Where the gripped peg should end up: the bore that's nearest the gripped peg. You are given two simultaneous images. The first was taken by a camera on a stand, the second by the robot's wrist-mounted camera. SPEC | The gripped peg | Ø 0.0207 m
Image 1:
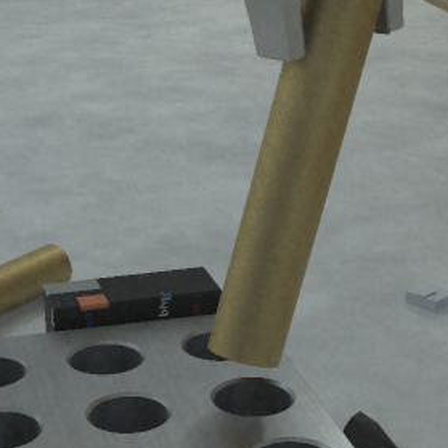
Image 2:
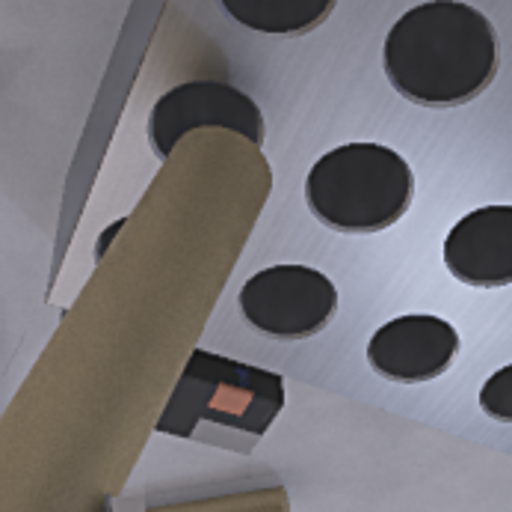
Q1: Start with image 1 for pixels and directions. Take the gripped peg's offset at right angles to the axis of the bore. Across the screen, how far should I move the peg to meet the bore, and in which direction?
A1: 2.8 mm to the right
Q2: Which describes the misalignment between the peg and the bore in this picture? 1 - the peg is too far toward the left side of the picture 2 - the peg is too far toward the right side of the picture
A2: 1
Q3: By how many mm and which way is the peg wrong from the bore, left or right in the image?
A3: 2.8 mm left
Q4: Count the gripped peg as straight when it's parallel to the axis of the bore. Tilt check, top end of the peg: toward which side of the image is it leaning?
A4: Right
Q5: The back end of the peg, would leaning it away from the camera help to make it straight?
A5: No
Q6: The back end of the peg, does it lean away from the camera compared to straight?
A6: Yes
